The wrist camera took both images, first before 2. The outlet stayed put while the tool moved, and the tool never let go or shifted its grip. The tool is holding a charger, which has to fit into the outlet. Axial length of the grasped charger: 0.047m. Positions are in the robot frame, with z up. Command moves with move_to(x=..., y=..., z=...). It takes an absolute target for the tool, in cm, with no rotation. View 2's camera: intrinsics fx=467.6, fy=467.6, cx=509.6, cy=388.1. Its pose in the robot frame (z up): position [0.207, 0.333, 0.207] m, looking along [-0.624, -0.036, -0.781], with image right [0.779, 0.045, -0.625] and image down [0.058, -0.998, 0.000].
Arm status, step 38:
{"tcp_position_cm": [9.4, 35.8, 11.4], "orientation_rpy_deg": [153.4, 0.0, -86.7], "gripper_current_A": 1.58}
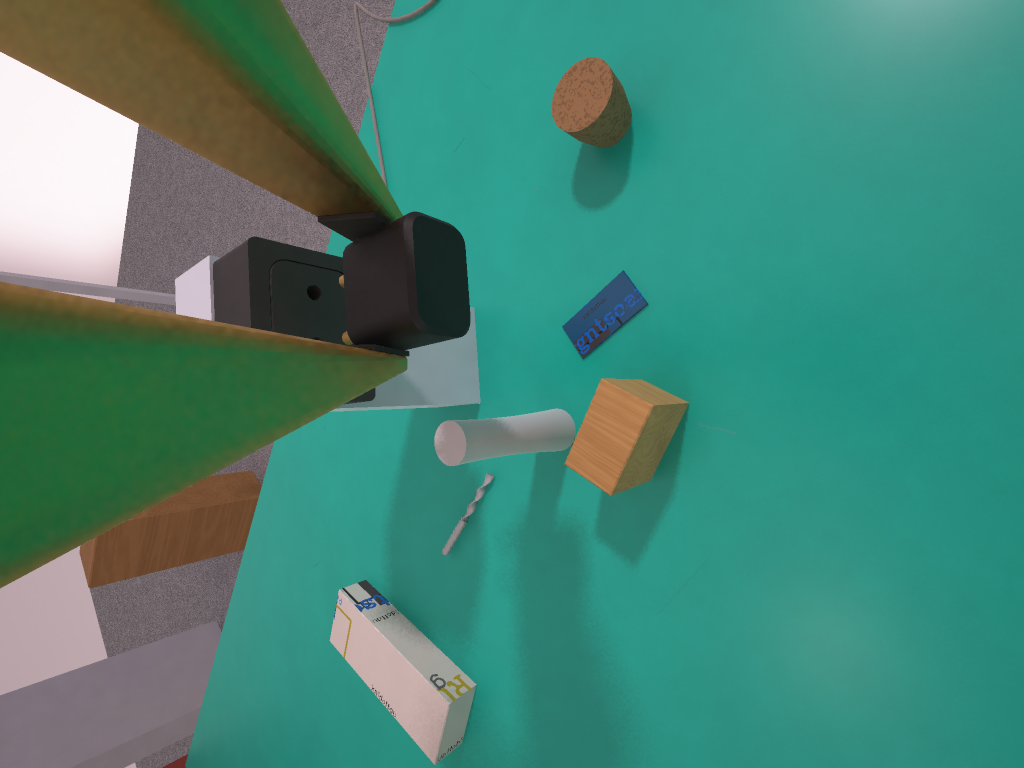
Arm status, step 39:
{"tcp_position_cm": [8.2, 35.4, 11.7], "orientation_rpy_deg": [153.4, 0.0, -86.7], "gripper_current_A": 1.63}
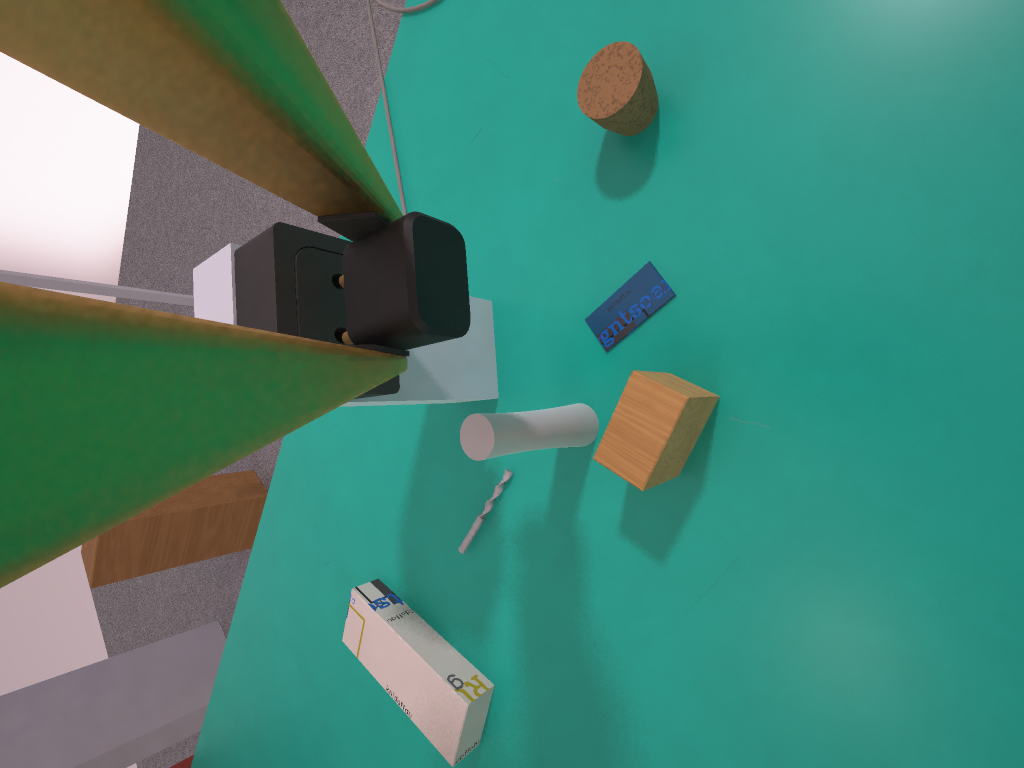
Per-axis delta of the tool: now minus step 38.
[-1.2, -0.4, 0.3]
